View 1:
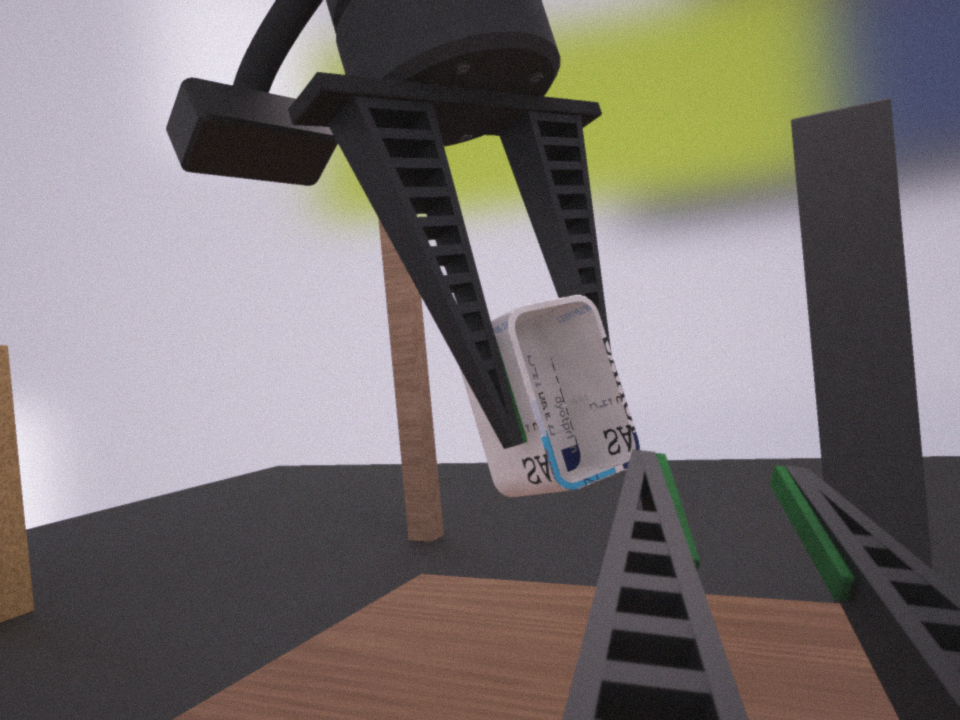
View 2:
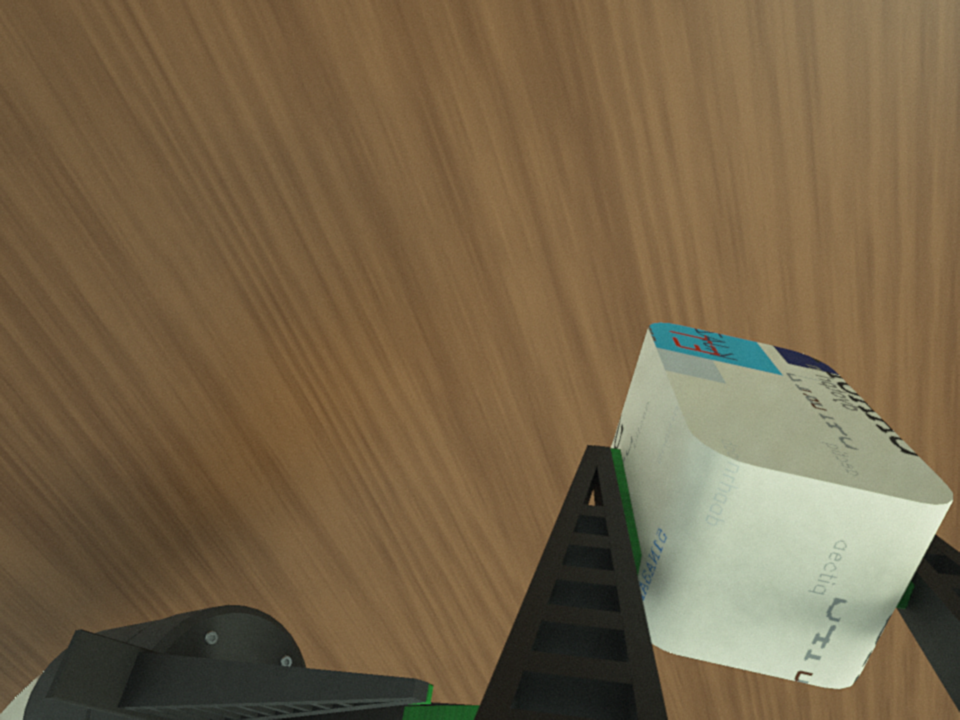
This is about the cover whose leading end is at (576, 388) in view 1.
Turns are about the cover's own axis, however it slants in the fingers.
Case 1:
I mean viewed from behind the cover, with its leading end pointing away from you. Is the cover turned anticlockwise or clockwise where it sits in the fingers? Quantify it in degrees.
0 deg
